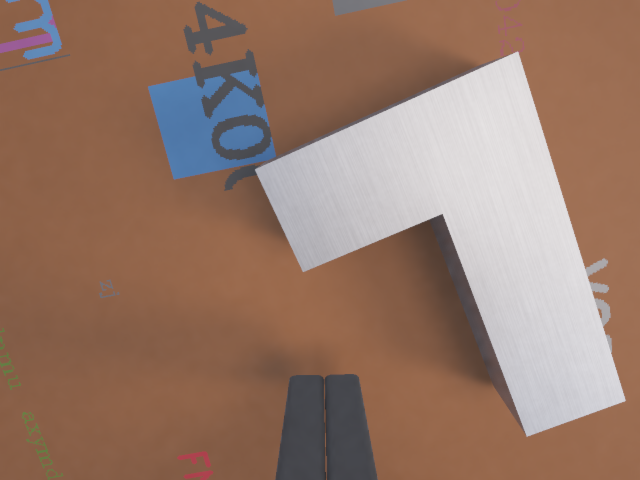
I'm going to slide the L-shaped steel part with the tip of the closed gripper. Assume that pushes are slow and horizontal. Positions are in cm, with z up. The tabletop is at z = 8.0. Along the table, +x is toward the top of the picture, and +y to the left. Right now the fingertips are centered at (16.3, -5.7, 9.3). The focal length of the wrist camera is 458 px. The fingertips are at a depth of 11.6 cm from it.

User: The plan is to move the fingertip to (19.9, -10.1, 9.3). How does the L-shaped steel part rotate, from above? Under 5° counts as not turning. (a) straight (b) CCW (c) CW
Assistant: b

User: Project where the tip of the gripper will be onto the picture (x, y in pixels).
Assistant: (514, 261)
